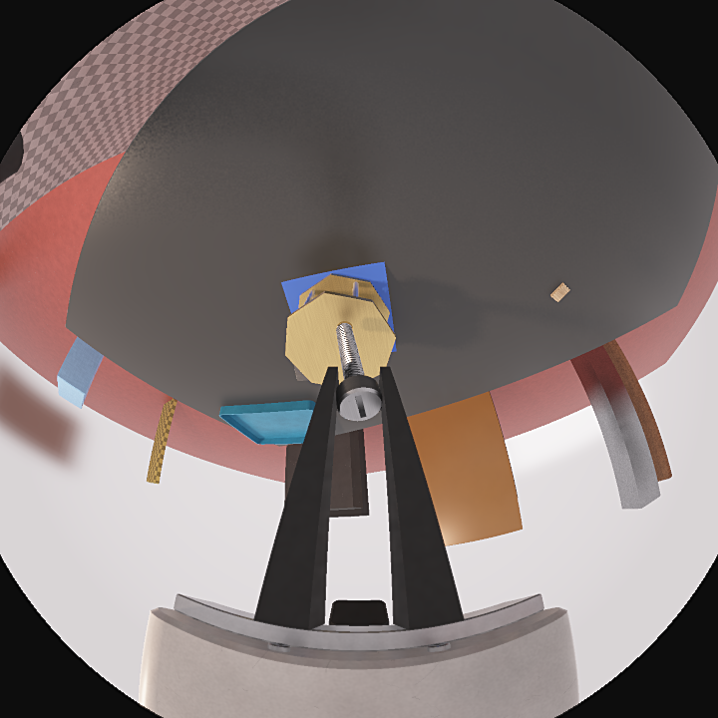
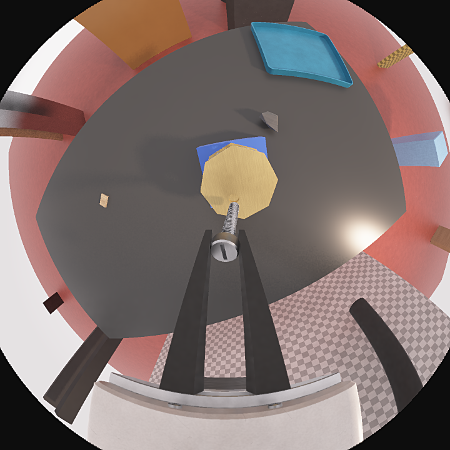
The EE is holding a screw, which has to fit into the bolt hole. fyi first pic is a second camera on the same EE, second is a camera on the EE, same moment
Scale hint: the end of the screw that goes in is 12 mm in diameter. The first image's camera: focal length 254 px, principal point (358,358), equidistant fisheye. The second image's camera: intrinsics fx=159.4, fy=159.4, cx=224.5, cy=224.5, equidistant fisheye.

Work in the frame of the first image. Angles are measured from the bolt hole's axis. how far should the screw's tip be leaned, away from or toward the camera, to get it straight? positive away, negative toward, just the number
-2°
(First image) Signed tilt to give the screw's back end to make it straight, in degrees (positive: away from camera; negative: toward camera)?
+2°
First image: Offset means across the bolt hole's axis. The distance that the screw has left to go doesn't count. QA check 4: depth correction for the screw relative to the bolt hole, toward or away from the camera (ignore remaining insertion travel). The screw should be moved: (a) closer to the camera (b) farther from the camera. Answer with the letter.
b
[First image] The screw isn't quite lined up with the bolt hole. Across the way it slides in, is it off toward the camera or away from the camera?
toward
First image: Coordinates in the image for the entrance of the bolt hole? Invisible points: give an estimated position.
(344,328)
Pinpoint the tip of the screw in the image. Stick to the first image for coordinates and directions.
(344,329)
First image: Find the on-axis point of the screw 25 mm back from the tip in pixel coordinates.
(347,347)
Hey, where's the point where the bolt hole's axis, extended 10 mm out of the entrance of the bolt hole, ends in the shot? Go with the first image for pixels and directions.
(344,334)
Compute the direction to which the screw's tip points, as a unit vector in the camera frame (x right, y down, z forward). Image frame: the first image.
[-0.15, -0.56, 0.81]
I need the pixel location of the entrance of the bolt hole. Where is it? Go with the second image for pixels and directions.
(234,198)
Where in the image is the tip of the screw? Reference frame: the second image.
(234,206)
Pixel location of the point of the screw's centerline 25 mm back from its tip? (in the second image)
(231,216)
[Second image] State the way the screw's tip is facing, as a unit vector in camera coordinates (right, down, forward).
[0.15, -0.54, 0.83]
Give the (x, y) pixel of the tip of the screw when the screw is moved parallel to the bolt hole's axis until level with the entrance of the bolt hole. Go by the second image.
(233,202)
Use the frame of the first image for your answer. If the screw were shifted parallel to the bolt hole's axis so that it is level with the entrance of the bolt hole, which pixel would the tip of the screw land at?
(344,322)
